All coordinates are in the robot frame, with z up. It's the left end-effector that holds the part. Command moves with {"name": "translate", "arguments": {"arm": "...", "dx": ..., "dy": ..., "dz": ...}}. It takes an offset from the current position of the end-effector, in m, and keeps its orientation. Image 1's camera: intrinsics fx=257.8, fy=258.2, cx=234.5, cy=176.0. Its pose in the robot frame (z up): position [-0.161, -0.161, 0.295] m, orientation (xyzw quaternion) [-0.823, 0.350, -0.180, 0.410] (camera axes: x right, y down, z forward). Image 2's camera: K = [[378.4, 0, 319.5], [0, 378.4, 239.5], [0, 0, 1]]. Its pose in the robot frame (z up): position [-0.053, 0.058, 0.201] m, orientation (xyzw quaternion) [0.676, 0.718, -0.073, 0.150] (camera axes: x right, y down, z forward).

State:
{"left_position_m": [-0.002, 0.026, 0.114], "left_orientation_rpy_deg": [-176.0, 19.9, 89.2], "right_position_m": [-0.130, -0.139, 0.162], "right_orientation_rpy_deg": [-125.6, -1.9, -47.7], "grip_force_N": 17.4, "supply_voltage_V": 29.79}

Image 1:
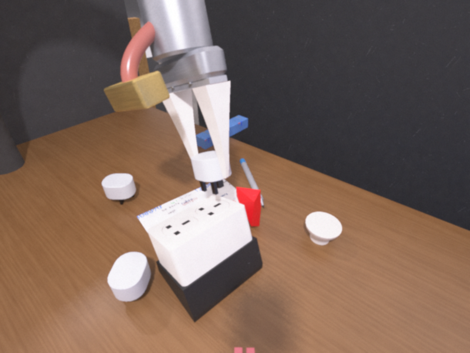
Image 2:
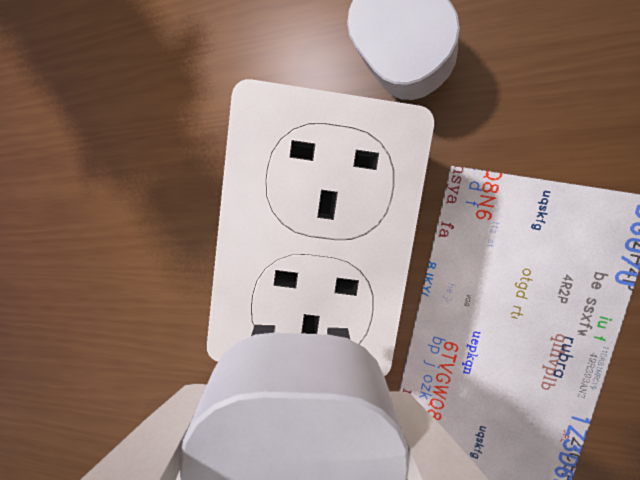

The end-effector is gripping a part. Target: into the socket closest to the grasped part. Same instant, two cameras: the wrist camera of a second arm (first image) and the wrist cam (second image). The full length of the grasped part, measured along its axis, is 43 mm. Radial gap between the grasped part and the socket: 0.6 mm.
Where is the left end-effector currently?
[-0.002, 0.026, 0.114]
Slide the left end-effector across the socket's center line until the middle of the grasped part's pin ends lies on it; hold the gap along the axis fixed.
{"name": "translate", "arguments": {"arm": "left", "dx": -0.010, "dy": 0.004, "dz": -0.001}}
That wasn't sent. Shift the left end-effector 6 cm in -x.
{"name": "translate", "arguments": {"arm": "left", "dx": -0.060, "dy": 0.000, "dz": 0.000}}
